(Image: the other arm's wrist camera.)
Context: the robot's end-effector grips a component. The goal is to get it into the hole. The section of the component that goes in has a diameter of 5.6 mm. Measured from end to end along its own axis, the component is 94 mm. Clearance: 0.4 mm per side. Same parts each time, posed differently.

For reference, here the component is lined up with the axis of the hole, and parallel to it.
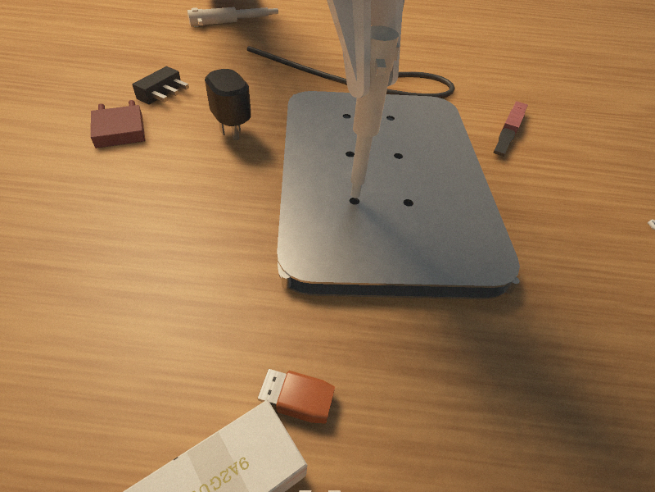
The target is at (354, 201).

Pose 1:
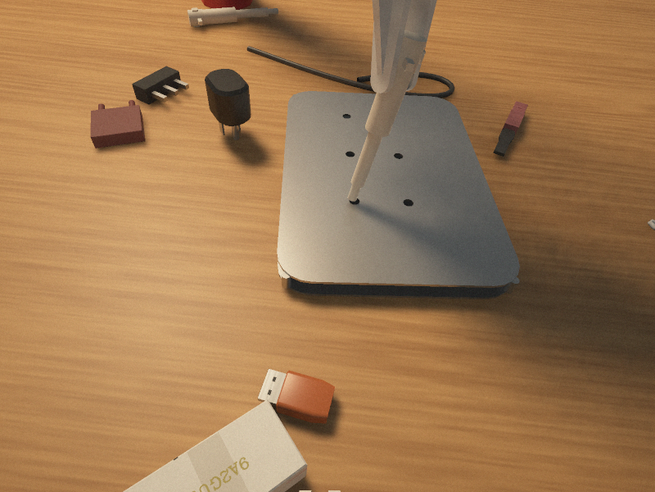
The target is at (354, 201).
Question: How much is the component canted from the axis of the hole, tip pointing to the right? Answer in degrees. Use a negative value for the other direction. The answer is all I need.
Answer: -9.7

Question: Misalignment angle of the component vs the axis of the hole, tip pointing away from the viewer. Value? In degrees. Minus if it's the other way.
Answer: -9.6

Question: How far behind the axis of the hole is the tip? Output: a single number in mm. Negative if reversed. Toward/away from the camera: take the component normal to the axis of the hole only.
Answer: -0.6
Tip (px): (351, 198)

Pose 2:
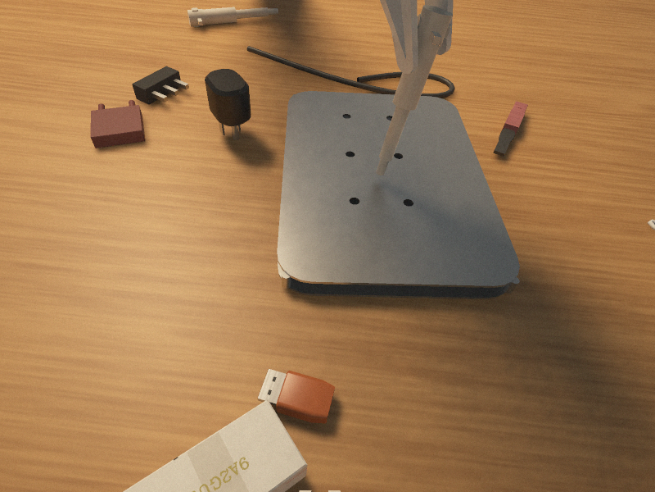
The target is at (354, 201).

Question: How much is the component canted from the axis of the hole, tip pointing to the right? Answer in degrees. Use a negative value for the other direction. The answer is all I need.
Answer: -7.1

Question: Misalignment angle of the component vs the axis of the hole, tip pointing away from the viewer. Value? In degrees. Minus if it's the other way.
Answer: -8.6

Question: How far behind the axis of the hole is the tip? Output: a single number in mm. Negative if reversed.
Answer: +23.2
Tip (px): (379, 173)

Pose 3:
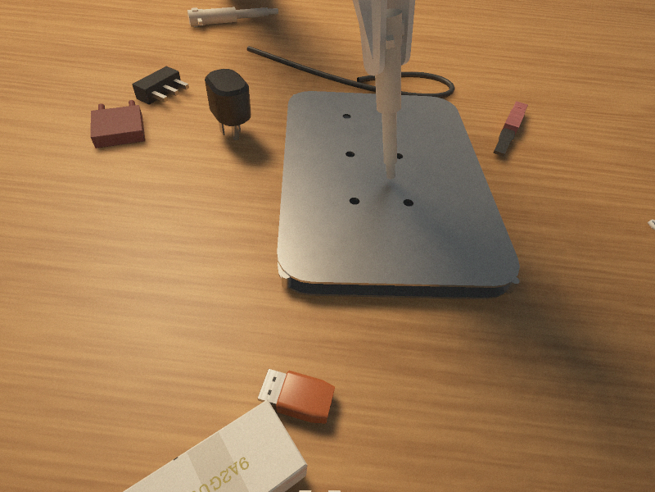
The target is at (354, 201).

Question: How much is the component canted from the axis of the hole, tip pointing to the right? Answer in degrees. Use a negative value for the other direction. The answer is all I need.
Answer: +12.3

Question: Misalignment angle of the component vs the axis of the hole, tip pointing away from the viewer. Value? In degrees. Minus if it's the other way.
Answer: -4.2

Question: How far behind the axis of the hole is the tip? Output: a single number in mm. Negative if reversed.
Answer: +23.7
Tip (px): (390, 176)

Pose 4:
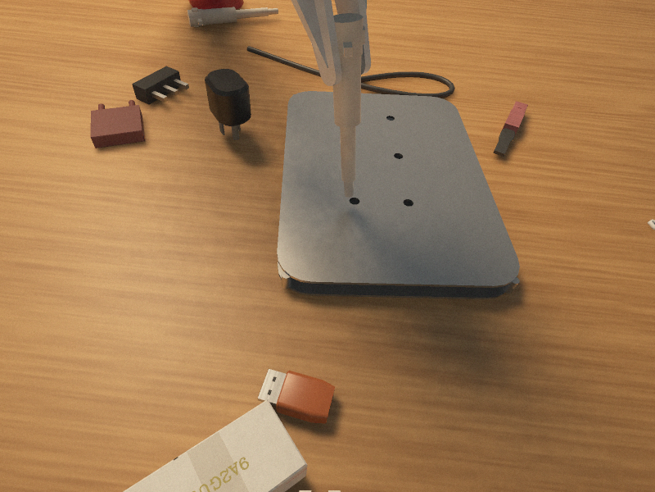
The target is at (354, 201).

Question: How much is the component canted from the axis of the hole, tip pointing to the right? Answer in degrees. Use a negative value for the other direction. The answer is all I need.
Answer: +7.6

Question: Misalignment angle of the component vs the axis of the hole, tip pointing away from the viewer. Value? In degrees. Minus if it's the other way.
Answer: -6.2

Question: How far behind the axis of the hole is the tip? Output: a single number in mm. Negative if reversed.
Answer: -4.6
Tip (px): (349, 194)

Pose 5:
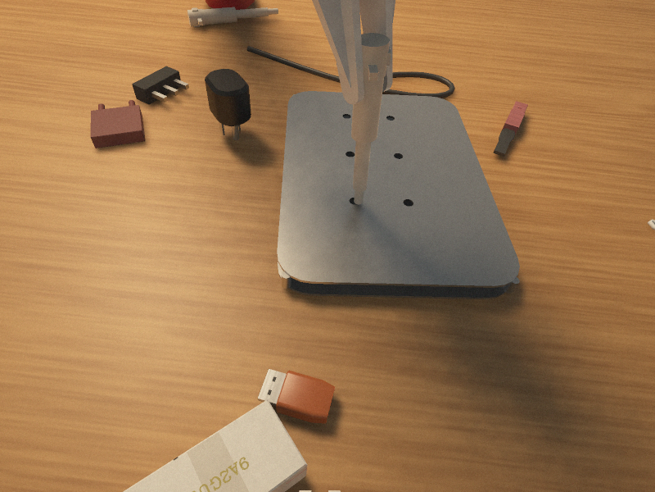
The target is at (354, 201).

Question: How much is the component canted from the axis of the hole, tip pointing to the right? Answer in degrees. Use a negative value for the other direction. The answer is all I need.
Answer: +3.5

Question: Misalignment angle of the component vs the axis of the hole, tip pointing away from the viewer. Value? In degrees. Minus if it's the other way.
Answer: -1.3

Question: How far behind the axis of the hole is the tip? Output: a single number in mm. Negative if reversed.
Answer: -1.9
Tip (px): (358, 201)

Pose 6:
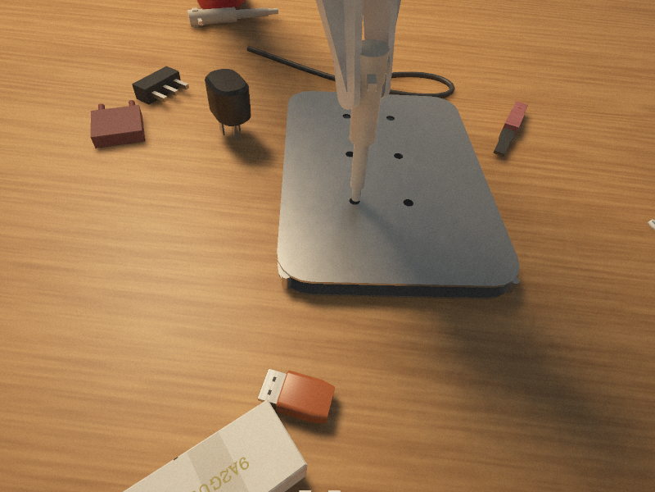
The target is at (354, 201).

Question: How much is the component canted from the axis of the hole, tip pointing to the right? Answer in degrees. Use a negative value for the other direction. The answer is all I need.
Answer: +2.2

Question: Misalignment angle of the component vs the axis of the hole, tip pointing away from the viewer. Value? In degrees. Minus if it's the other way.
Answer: +4.3

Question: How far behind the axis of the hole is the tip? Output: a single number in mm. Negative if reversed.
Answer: +1.5
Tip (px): (355, 198)

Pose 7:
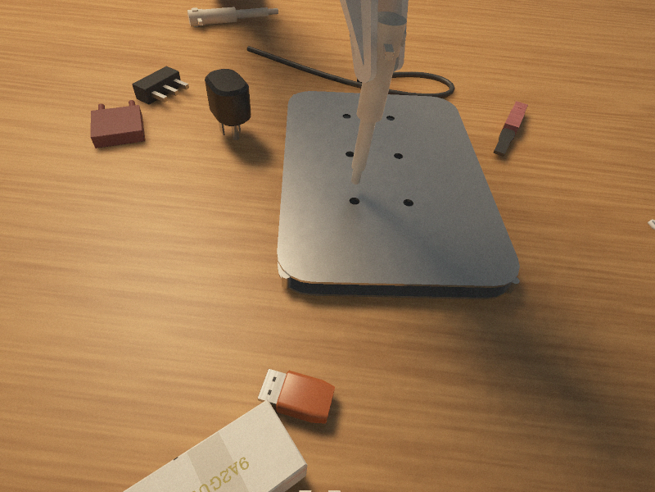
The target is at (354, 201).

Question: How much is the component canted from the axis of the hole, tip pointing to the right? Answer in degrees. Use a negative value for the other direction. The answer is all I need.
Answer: -2.5

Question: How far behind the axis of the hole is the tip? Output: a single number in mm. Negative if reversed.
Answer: +9.0
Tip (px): (355, 181)
